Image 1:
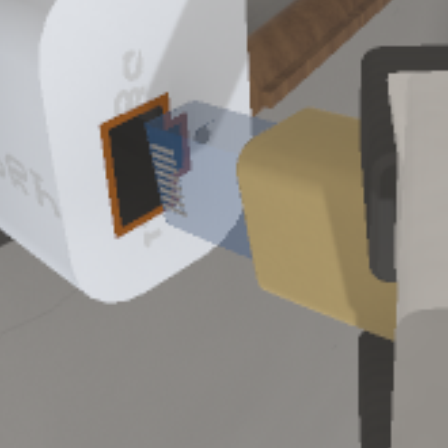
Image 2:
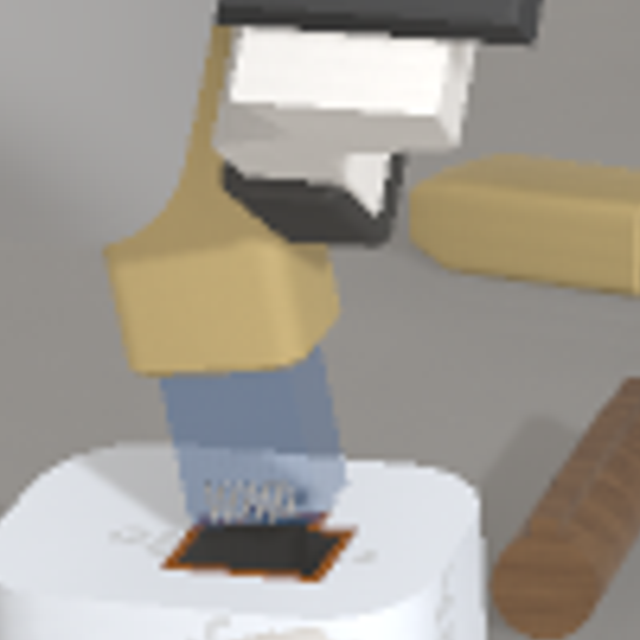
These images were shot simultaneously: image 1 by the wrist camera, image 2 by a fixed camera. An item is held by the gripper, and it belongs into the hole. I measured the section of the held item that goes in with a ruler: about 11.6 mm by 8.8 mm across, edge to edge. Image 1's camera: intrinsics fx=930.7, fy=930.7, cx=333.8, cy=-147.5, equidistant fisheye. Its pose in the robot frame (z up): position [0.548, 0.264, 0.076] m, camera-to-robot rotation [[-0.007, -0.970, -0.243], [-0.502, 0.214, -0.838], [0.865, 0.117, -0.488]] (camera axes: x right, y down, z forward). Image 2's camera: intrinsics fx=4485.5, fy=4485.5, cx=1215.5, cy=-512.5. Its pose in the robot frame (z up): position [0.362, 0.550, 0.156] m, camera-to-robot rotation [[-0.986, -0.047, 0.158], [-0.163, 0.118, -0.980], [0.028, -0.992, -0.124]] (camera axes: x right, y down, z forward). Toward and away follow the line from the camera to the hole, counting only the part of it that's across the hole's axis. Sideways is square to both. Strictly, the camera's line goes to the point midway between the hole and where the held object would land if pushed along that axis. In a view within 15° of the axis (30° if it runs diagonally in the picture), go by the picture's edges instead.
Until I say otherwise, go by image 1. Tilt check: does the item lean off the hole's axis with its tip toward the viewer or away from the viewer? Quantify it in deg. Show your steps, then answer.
If it were straight, the item would be seen about 50° from end-on
It's seen about 44° from end-on
Its tail end leans 50 - 44 = 6° toward the viewer, so its tip points away from the viewer
So: Away, 6 deg

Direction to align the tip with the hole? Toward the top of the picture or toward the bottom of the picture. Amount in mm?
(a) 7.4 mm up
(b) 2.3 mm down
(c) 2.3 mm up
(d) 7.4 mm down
b

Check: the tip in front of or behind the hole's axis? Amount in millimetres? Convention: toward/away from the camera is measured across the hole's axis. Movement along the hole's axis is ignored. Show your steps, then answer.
Image 1: tip at (178, 161), hole at (141, 166)
Image 2: tip at (270, 507), hole at (259, 549)
Let g be the gap along the axis, d the offset away from image 1's camera, and s the offset downward in image 1
s ≈ -2.3 mm
In image 1 it looks 3.0 mm out along the axis: 0.74 g + 0.67 d + 0.01 s = 3.0
In image 2 it looks 1.1 mm across the axis (right is positive): 0.93 d + 0.37 s = 1.1
Solving: g = 2.2 mm, d = 2.1 mm
So: Behind, 2.1 mm
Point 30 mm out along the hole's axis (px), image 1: (379, 289)
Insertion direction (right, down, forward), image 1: [-0.78, -0.15, 0.61]
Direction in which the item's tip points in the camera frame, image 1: [-0.77, -0.01, 0.64]
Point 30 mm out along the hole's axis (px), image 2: (240, 219)
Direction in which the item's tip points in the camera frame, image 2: [0.14, 0.96, 0.25]
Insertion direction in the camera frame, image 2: [0.00, 0.96, 0.27]
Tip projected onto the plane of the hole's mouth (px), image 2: (272, 530)
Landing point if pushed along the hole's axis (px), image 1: (163, 153)

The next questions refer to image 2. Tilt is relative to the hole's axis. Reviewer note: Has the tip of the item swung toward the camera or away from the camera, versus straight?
The tip has swung 3° toward the camera.
